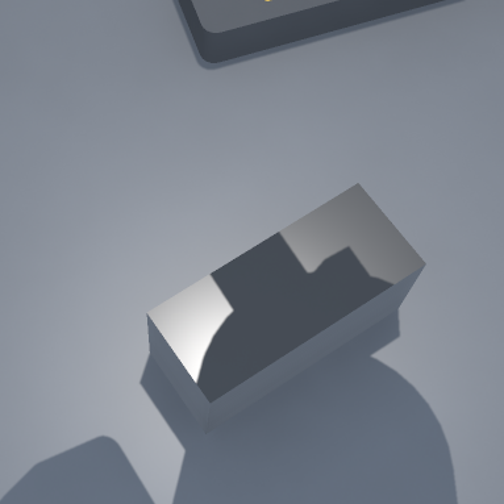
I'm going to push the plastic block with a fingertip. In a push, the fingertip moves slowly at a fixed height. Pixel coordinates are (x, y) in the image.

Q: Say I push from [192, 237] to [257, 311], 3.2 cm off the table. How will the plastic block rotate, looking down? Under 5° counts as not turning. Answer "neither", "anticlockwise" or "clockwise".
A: anticlockwise
